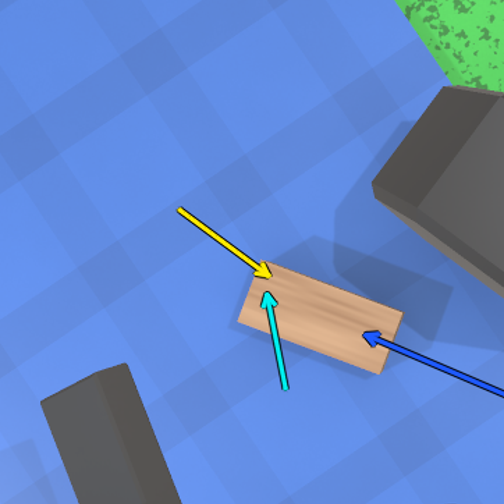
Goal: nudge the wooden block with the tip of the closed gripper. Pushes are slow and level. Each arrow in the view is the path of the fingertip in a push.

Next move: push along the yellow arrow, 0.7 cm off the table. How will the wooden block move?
It slides along with almost no turn.

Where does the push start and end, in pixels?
From (179, 209) to (268, 275)
